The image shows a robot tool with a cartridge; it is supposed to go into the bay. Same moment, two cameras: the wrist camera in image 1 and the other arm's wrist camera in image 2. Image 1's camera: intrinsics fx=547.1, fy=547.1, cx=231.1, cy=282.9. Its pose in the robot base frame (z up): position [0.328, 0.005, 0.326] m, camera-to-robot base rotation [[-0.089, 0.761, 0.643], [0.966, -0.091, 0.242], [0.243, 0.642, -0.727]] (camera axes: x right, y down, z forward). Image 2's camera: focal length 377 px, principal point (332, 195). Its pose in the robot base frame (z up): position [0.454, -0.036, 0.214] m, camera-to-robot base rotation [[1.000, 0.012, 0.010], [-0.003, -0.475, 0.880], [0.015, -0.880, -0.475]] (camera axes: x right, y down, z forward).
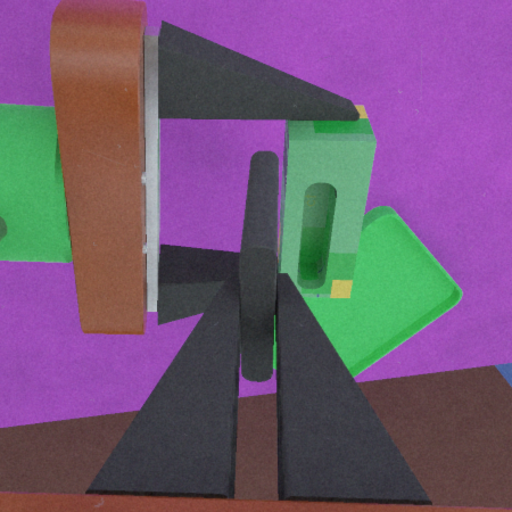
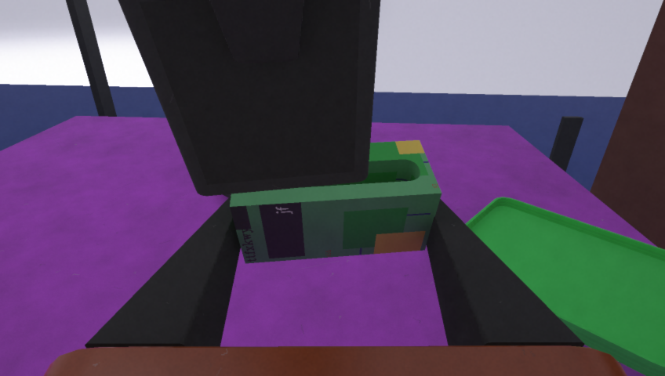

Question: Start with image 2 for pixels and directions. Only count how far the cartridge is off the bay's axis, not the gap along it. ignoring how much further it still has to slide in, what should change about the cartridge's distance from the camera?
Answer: make it farther
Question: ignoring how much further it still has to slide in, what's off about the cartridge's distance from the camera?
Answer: it's too close
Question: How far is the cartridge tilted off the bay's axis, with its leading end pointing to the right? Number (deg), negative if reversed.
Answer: 1
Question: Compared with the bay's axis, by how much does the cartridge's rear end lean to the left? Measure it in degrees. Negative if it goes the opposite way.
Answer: 1
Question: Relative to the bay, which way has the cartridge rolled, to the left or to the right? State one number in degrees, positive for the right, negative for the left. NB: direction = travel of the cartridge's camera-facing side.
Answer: 1
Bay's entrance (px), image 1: (315, 239)
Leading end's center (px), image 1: (263, 215)
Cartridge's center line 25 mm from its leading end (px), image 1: (261, 253)
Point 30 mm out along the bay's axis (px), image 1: (321, 284)
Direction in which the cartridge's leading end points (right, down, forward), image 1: [0.08, -0.61, 0.79]
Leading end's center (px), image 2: (283, 178)
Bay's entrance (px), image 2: (350, 173)
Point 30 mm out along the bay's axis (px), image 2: (353, 106)
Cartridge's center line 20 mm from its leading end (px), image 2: (274, 125)
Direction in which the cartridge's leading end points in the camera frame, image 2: [0.02, 0.68, 0.73]
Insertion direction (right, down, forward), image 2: [0.00, 0.70, 0.71]
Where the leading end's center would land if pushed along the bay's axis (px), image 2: (288, 221)
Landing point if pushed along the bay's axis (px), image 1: (263, 188)
